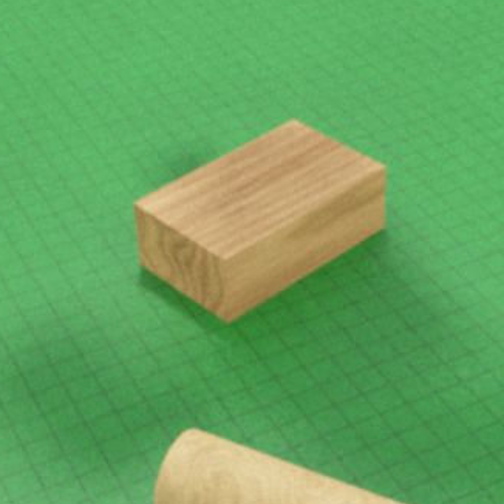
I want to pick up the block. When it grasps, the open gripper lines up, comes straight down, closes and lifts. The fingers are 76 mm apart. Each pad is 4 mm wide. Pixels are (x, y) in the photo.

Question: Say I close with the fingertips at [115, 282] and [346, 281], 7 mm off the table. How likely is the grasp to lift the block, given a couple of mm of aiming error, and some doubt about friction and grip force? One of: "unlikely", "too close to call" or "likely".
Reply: unlikely
